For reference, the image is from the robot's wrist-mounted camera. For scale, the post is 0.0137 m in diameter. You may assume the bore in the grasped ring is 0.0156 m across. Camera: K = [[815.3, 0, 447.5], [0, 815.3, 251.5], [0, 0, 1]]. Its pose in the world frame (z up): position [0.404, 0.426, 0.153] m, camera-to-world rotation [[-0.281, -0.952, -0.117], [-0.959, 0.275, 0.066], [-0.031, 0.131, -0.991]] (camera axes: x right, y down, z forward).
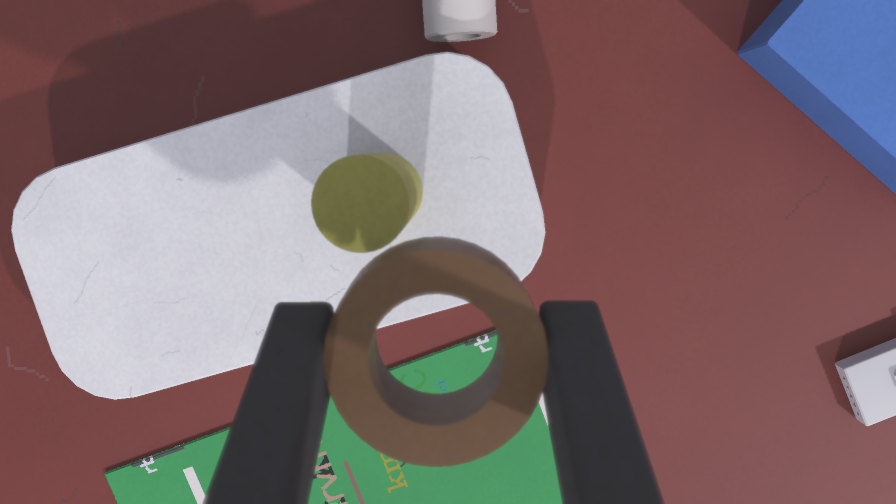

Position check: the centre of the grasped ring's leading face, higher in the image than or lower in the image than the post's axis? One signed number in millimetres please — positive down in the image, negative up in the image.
16.1

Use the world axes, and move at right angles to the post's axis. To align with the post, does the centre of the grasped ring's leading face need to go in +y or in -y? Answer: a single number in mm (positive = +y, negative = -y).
6.1

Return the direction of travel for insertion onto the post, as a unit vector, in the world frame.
[0.00, 0.00, -1.00]

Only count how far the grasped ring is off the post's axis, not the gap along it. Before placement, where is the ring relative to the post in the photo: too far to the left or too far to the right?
It's too far to the right.

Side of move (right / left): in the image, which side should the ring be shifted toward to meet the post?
Left

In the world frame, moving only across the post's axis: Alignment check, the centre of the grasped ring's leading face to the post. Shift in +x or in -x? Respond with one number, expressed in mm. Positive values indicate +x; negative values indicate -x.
18.6

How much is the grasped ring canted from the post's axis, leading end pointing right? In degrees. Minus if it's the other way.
-2

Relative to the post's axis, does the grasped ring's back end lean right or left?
right

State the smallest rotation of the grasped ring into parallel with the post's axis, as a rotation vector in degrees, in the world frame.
[-2, 2, 0]

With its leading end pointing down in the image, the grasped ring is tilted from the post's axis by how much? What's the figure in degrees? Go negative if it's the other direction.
-1
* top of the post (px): [360, 204]
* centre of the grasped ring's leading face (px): [436, 335]
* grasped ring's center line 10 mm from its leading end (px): [436, 357]
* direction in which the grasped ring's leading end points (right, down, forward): [0.00, -0.15, 0.99]
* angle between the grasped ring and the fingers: 18°
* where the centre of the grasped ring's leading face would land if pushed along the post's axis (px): [440, 318]
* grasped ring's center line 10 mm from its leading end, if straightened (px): [433, 355]
